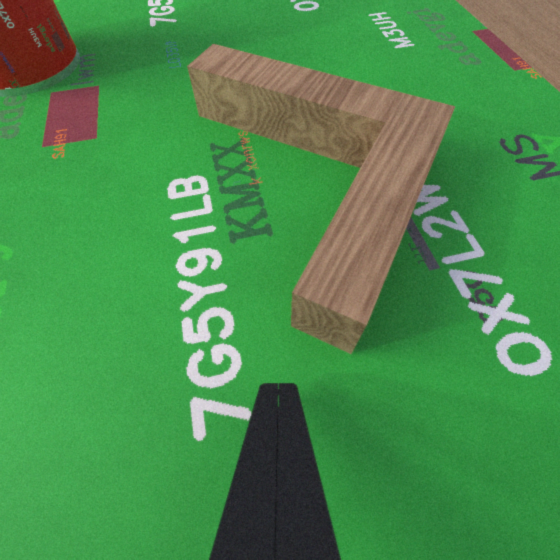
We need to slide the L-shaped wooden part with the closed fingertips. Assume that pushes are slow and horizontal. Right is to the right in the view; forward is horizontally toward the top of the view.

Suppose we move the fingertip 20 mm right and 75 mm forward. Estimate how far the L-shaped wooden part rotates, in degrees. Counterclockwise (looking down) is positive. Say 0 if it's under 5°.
0

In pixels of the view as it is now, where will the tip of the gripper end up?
(323, 219)
